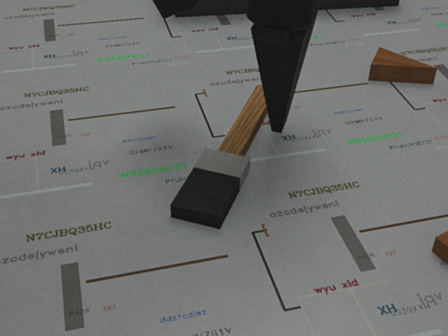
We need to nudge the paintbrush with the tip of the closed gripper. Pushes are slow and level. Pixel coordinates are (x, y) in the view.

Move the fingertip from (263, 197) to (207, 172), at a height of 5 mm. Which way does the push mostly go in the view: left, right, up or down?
left

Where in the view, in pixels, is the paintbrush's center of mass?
(229, 155)

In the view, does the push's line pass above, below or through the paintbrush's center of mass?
Below it

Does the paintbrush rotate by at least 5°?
Yes.
